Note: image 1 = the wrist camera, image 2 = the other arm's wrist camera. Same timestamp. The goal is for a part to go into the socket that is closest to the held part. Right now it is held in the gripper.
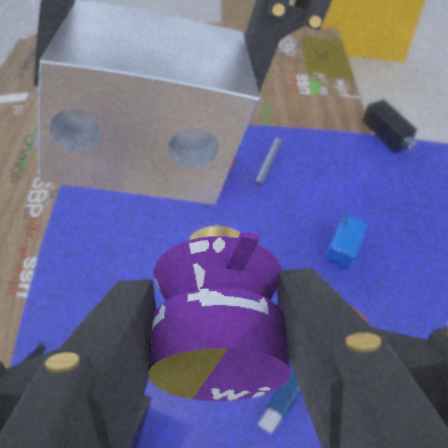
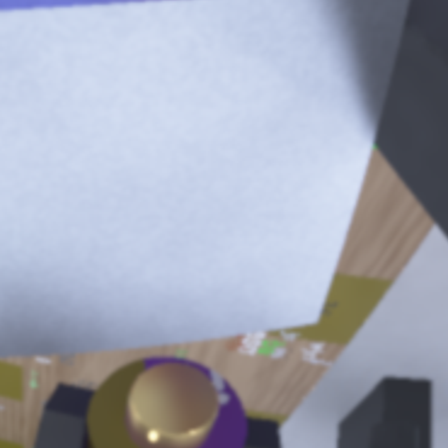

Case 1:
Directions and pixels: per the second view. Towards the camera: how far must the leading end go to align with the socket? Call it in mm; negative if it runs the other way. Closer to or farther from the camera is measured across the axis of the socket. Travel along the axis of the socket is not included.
-7.4

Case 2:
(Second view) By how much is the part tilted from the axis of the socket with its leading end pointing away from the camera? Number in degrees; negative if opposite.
2

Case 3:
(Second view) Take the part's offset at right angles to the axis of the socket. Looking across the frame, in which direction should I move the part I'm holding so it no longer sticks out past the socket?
To the left.

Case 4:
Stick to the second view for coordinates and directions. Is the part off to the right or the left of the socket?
It's off to the right.

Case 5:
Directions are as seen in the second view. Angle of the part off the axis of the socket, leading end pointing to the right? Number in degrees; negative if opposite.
4

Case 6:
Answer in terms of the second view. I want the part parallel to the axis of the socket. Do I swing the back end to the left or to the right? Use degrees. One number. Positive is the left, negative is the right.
-4

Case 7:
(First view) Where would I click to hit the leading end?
(217, 247)

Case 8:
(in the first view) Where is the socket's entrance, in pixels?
(193, 148)

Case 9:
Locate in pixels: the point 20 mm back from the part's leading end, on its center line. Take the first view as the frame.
(218, 316)

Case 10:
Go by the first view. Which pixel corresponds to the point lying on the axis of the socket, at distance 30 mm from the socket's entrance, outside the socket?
(196, 214)

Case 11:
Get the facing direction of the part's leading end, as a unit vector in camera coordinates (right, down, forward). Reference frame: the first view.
[-0.07, -0.75, 0.66]

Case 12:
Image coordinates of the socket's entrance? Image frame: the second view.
(168, 200)

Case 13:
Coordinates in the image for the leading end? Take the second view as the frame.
(175, 397)

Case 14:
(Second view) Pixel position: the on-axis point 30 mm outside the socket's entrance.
(159, 312)

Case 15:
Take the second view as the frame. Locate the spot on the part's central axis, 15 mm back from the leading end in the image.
(164, 432)

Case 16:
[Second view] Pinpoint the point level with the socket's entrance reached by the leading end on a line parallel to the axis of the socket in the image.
(195, 243)

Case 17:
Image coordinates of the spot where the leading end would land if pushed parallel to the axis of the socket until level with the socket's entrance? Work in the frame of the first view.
(207, 130)

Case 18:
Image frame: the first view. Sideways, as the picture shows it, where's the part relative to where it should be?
Too far right

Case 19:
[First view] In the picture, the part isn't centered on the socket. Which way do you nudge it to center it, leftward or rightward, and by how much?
Leftward, 4.9 mm
